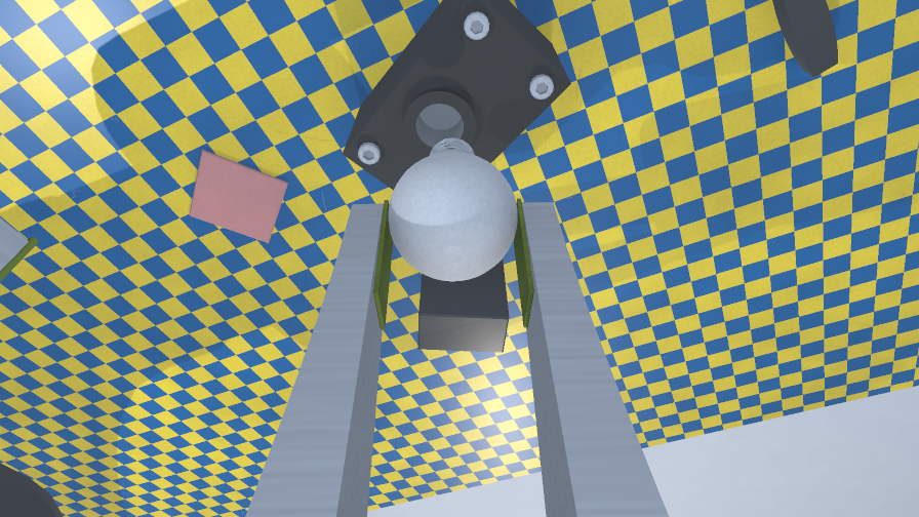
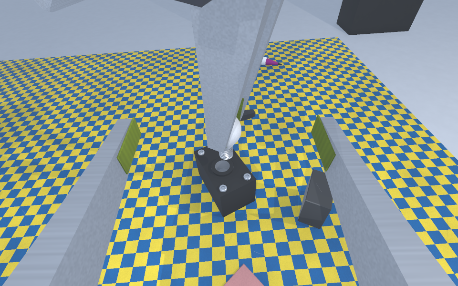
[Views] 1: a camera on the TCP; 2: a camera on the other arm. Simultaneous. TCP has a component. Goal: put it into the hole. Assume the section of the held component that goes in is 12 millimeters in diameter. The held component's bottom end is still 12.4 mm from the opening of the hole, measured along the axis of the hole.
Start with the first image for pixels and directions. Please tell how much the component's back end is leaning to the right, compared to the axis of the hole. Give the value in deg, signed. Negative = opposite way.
0.7
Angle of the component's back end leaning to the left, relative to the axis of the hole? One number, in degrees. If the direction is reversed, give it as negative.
-0.7
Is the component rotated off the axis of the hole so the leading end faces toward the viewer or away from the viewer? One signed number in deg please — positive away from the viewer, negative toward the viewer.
1.9
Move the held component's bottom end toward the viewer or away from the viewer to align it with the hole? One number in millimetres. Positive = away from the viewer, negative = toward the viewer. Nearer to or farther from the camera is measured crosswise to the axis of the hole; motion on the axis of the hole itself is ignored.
-2.9
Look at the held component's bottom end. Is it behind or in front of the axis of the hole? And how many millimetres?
2.9 mm behind
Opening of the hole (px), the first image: (439, 126)
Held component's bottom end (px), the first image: (452, 158)
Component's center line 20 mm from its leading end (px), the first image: (452, 198)
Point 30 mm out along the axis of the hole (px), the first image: (436, 183)
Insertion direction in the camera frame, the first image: [0.00, -0.62, 0.78]
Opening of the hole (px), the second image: (222, 166)
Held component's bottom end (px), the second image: (226, 154)
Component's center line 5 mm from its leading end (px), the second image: (225, 150)
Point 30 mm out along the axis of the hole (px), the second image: (219, 142)
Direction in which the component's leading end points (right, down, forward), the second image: [0.07, 0.71, 0.70]
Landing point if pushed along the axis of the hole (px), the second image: (227, 163)
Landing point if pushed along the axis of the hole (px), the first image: (452, 137)
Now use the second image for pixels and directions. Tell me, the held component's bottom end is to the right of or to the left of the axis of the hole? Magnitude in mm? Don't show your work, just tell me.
4.3 mm right
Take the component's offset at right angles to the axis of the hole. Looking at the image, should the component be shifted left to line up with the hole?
Yes
